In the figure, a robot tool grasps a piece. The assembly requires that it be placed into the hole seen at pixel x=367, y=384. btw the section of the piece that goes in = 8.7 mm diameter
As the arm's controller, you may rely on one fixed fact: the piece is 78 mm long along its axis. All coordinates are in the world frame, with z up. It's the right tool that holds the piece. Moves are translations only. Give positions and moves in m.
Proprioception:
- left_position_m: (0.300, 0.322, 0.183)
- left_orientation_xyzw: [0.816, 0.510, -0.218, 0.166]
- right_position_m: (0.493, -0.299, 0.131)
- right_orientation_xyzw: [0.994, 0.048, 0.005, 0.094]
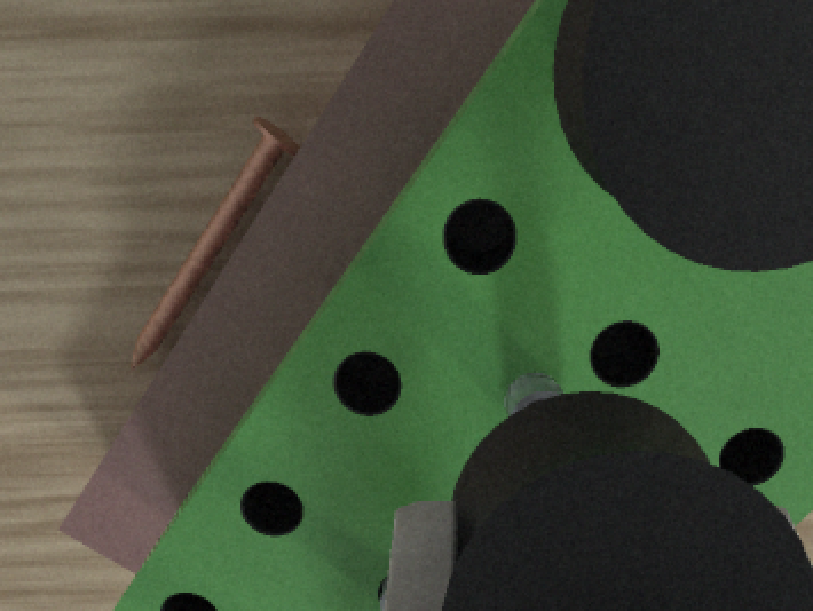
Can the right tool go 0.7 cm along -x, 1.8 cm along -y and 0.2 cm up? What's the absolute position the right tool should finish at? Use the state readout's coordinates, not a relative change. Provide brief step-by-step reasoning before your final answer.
Now at (0.493, -0.299, 0.131)
Move by (-0.007, -0.018, 0.002)
x: 0.493 - 0.007 = 0.486
y: -0.299 - 0.018 = -0.317
z: 0.131 + 0.002 = 0.133
=> (0.486, -0.317, 0.133)
